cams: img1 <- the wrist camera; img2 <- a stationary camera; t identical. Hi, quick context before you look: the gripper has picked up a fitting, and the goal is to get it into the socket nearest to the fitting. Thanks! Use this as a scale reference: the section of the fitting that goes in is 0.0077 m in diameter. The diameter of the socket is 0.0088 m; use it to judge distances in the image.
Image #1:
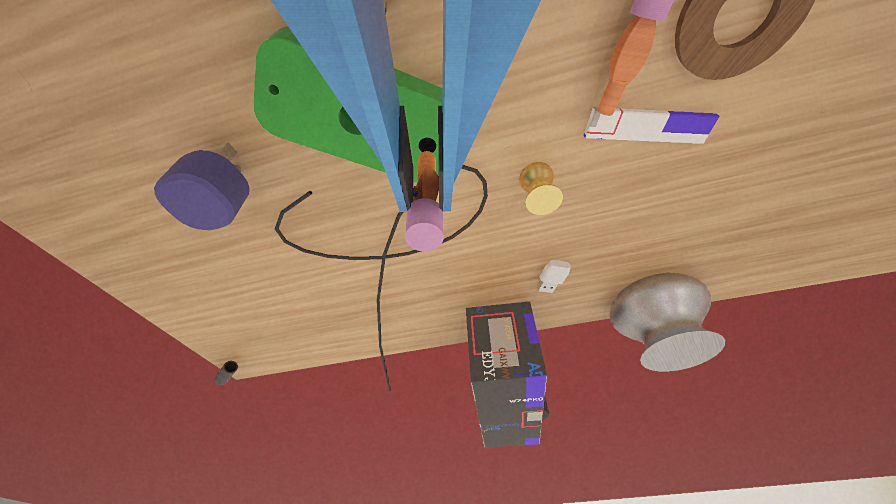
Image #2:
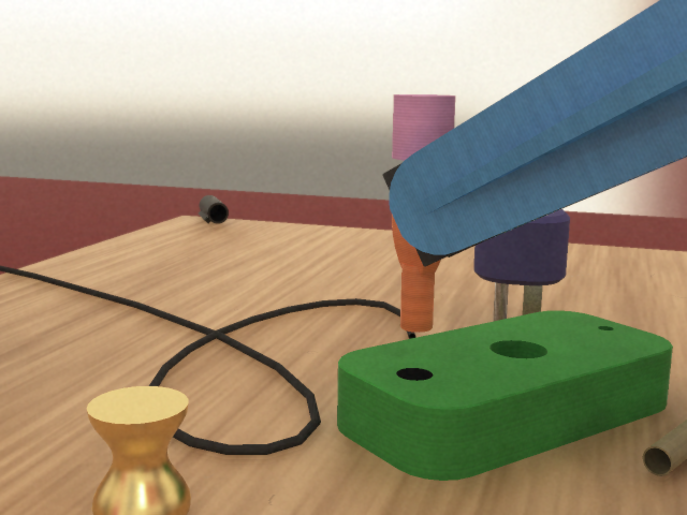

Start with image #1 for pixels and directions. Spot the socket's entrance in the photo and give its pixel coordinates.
(427, 145)
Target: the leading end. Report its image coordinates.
(427, 158)
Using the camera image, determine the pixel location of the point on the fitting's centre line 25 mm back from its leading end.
(425, 189)
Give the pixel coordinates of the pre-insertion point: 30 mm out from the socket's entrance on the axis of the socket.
(426, 180)
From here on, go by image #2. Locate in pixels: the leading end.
(416, 327)
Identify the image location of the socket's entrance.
(414, 374)
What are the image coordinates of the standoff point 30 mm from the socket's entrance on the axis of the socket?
(418, 252)
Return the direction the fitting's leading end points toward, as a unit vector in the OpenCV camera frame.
[-0.02, 0.98, 0.21]
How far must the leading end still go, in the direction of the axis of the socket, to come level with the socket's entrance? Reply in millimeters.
11.6 mm
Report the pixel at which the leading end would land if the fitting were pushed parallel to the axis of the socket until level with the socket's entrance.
(414, 374)
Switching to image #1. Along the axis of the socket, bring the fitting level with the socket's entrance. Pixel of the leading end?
(427, 145)
